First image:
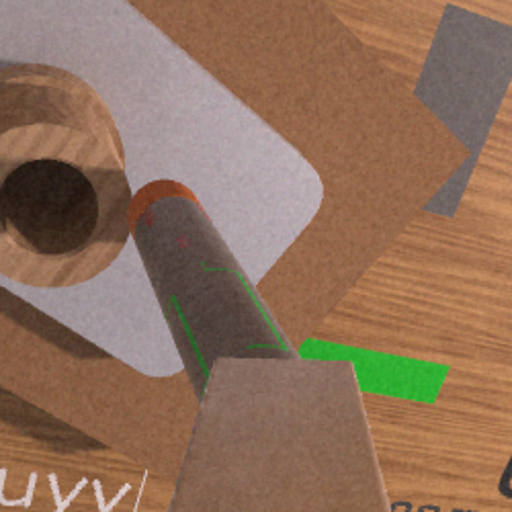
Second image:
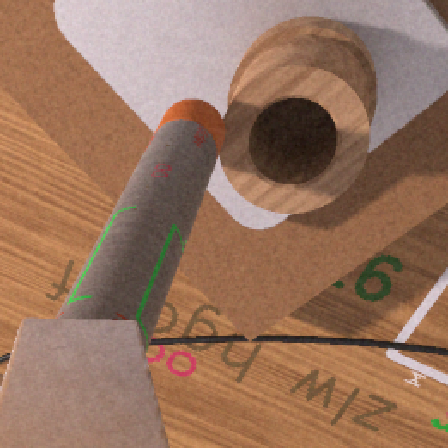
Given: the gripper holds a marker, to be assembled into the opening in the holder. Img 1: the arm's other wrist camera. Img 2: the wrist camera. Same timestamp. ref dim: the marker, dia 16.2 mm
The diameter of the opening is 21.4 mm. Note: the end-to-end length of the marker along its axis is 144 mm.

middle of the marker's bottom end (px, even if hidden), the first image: (163, 215)
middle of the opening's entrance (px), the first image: (48, 209)
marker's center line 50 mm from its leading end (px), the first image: (205, 296)
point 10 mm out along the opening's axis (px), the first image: (51, 226)
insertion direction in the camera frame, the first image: [-0.25, -0.56, 0.79]
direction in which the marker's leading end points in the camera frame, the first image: [-0.25, -0.50, 0.83]
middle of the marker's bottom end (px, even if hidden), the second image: (193, 130)
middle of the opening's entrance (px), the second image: (292, 143)
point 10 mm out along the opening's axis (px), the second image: (289, 157)
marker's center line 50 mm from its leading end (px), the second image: (151, 224)
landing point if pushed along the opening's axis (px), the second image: (195, 126)
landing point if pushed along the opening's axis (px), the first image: (161, 210)
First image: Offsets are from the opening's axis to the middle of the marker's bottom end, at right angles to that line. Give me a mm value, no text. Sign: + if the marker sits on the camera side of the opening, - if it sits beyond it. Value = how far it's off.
-6
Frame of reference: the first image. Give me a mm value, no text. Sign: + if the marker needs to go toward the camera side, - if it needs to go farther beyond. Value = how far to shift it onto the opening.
6
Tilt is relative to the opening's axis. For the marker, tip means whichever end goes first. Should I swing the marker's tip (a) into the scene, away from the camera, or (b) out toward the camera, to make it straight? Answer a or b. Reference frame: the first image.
b
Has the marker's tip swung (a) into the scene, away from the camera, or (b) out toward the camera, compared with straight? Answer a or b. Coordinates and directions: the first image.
a
